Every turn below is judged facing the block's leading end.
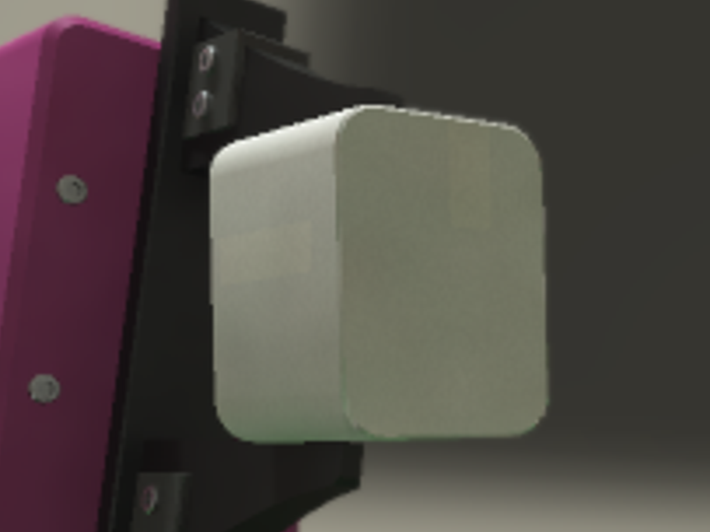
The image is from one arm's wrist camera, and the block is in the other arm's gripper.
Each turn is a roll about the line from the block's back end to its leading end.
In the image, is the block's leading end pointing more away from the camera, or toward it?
toward
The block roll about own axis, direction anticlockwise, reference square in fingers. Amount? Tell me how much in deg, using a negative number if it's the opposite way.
9
